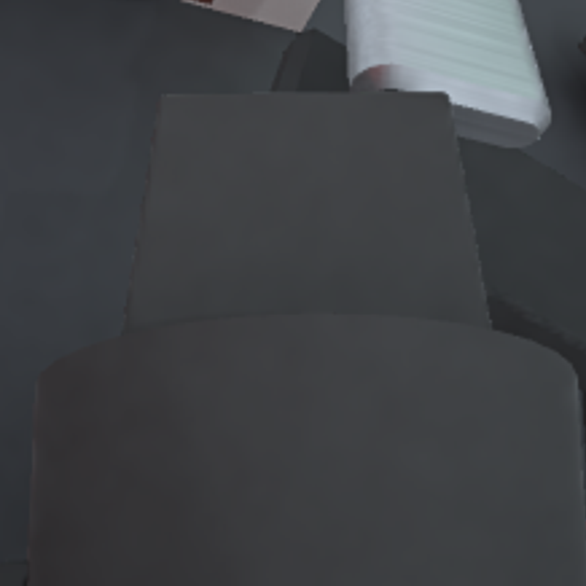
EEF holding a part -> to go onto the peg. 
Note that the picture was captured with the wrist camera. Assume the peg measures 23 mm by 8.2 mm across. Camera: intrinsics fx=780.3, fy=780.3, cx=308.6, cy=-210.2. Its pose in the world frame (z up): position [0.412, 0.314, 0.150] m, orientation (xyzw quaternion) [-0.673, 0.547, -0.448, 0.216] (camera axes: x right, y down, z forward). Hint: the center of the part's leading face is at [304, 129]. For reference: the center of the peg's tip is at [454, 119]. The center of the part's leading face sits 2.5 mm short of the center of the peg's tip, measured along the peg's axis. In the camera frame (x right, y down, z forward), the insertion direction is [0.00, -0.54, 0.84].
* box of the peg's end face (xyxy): [367, 90, 538, 146]
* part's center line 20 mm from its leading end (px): [306, 363]
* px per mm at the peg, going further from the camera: 5.8
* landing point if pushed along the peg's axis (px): [304, 108]
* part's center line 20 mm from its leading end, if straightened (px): [303, 359]
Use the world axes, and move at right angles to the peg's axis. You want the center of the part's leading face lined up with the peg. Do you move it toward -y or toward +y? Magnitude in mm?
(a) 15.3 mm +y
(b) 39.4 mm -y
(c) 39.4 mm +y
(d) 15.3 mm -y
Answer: d
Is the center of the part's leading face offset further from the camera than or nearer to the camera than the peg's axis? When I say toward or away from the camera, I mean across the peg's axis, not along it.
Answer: nearer
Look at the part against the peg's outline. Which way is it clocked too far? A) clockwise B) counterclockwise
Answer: B
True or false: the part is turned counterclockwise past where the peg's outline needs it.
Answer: True
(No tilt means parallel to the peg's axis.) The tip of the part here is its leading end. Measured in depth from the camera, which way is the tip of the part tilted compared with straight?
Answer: Toward the camera
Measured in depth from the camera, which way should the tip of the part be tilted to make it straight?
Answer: Away from the camera
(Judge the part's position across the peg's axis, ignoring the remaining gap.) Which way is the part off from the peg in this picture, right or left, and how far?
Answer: Left, 15.4 mm
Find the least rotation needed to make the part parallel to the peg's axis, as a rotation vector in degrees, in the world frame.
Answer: [0, 2, -2]
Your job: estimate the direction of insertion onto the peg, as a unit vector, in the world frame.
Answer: [1.00, 0.00, 0.00]
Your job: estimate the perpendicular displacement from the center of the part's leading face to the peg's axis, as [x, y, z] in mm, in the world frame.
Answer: [0.0, -15.3, 4.0]
